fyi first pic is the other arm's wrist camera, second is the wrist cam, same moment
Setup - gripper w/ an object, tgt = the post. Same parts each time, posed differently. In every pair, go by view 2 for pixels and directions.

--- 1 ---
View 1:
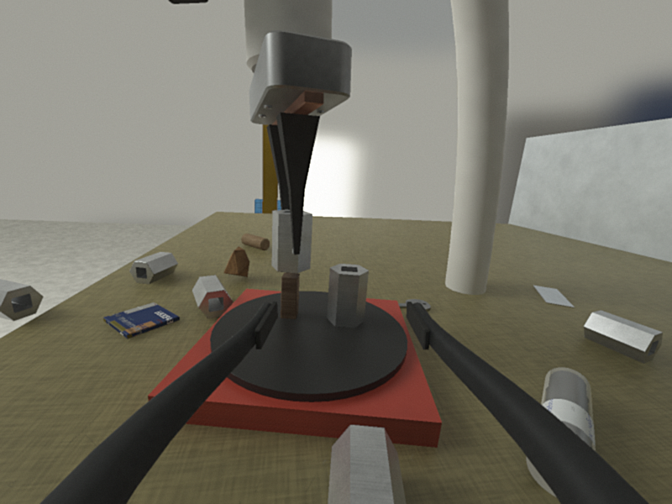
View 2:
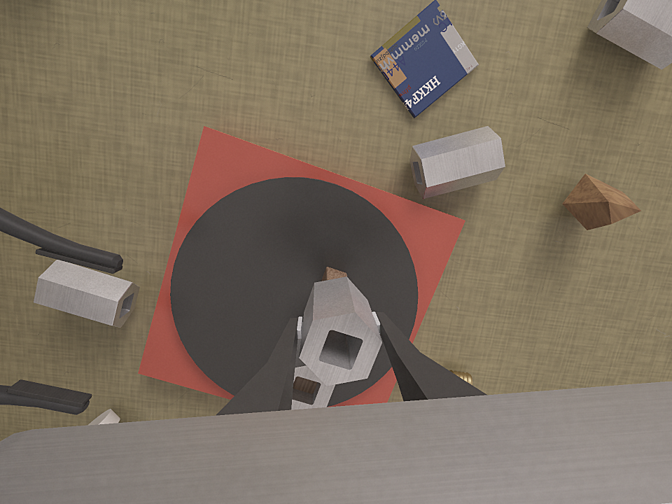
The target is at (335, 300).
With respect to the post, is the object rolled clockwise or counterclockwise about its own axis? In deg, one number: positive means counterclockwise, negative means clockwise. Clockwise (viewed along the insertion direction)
0

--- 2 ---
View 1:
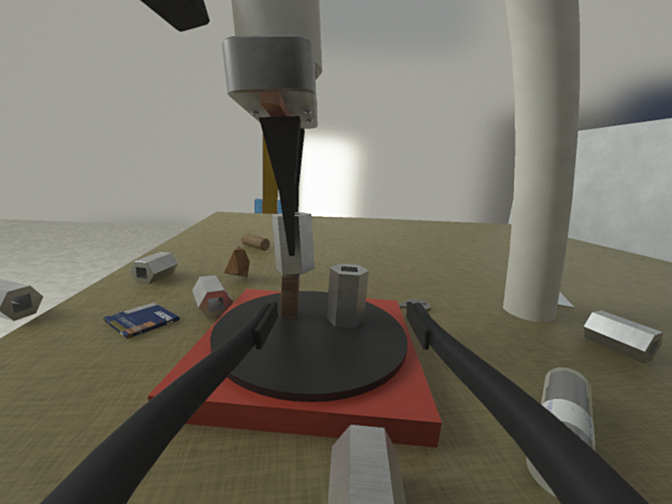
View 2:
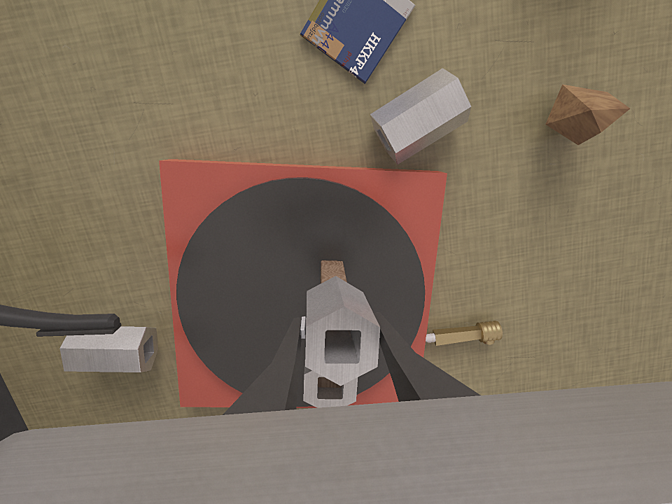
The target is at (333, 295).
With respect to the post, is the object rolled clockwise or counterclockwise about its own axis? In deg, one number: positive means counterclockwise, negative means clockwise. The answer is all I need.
0

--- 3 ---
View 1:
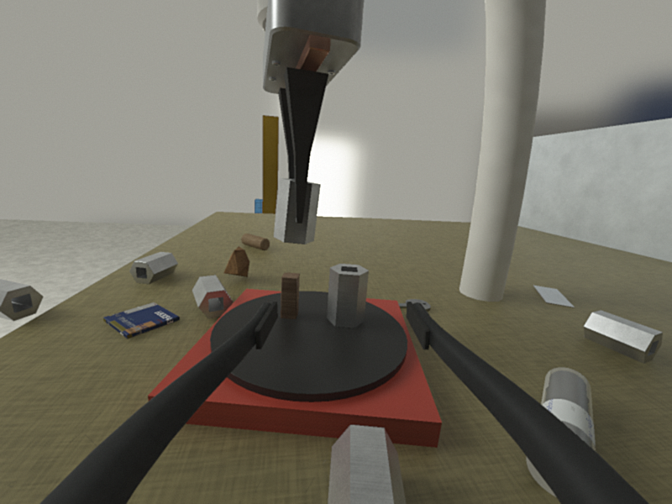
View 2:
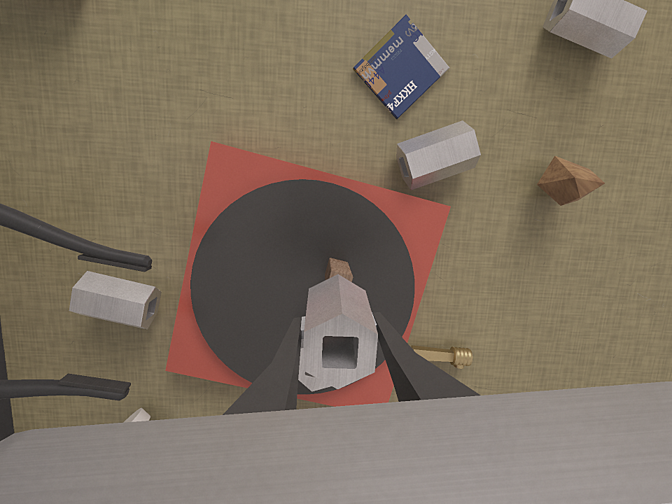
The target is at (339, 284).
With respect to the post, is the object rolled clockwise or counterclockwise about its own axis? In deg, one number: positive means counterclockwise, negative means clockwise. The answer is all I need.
+12

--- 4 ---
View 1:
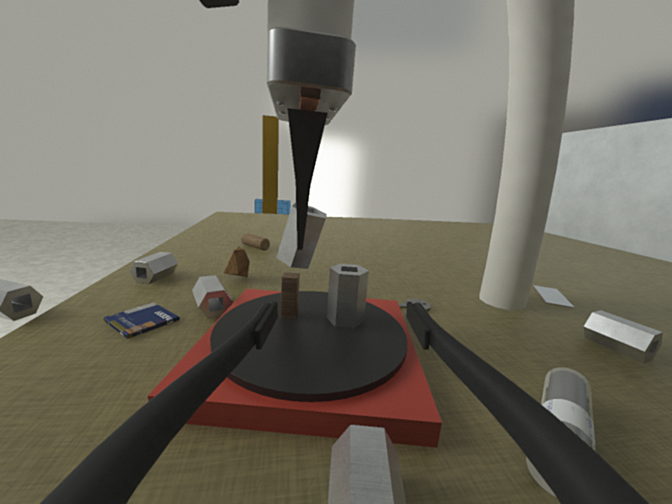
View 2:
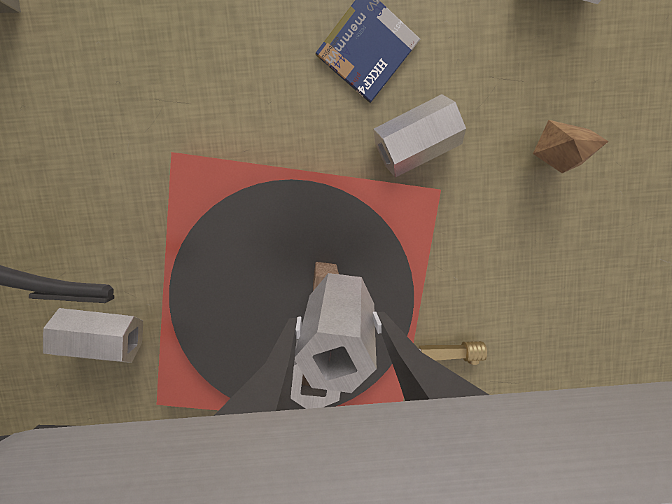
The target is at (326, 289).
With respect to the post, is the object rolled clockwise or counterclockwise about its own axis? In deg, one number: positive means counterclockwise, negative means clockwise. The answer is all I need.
+32

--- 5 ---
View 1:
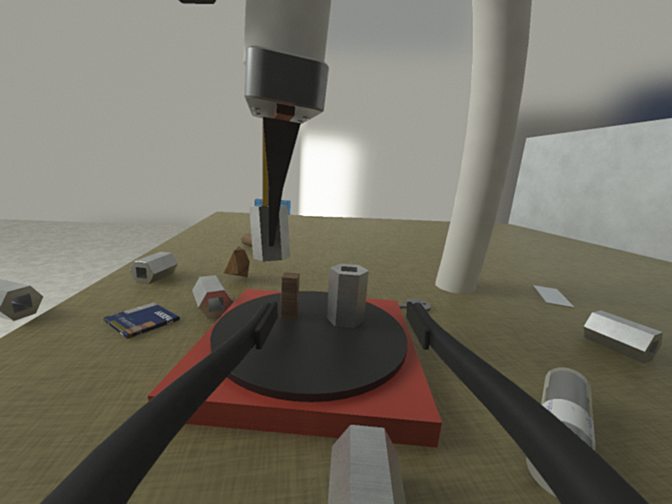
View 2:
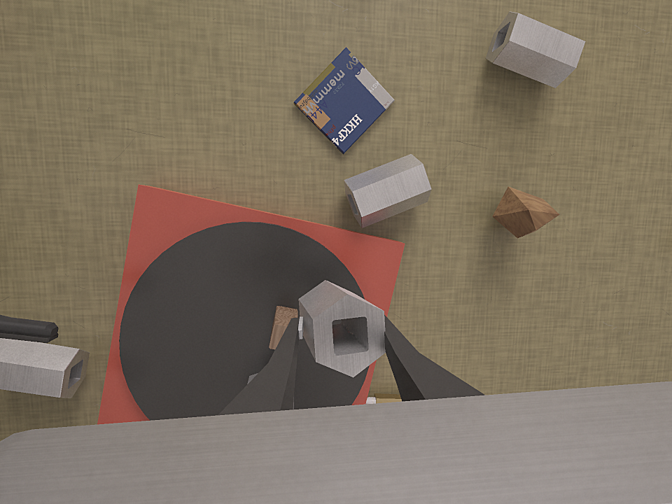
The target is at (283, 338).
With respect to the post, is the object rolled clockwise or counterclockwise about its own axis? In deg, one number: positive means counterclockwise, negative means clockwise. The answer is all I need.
+16

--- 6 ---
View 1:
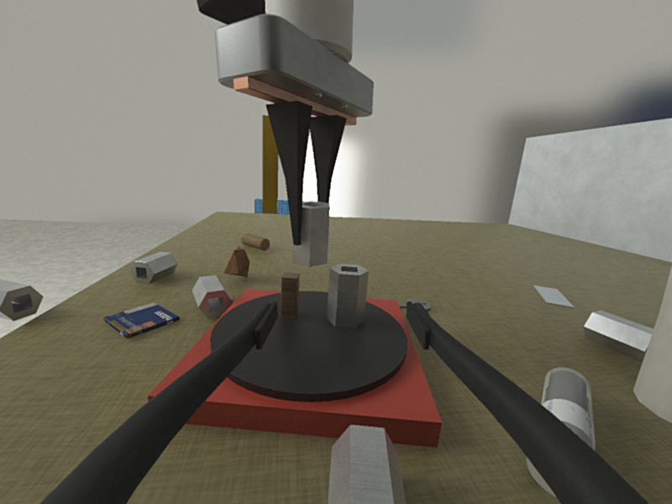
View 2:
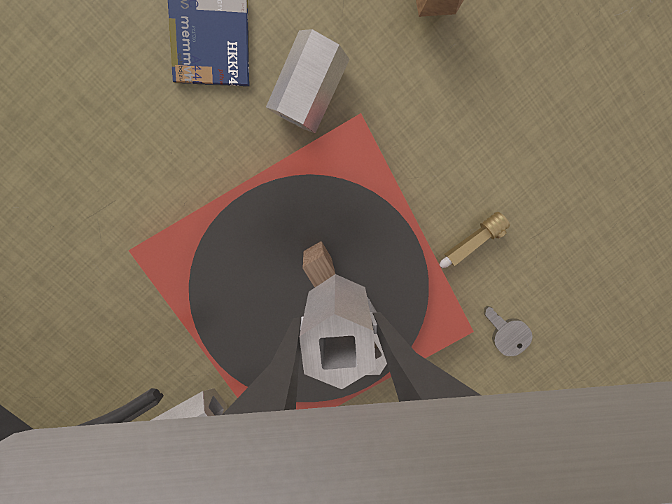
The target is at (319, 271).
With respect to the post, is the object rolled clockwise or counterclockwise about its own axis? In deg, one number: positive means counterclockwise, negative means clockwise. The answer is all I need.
-24
